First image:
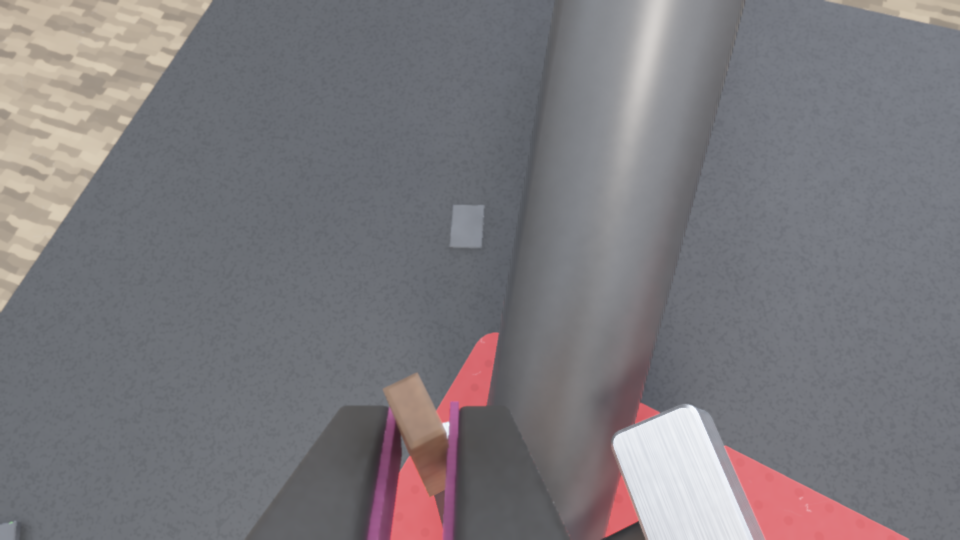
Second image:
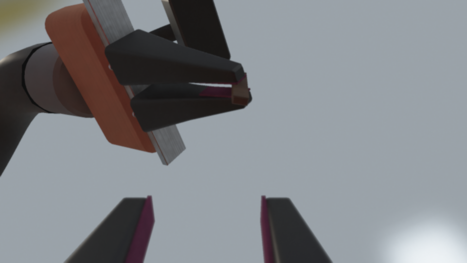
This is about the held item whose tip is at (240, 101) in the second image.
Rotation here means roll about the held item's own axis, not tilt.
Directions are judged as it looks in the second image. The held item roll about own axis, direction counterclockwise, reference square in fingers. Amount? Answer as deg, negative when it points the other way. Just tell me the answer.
-27

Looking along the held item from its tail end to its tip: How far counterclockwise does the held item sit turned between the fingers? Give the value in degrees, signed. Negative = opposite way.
27

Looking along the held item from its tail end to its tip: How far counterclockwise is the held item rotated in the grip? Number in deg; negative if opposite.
27

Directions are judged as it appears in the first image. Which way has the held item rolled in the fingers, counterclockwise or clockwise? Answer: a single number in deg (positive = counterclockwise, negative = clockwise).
27
